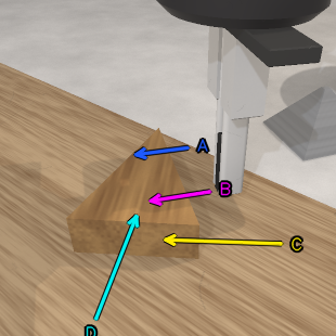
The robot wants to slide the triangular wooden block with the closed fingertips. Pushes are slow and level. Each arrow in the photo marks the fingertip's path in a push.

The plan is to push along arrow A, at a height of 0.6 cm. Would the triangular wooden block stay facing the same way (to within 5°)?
No.
